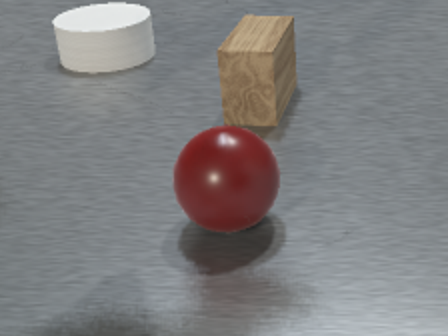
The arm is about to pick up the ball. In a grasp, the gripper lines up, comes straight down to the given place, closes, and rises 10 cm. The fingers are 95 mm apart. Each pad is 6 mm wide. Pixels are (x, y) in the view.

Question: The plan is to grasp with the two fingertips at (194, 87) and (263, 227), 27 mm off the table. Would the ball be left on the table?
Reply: Yes
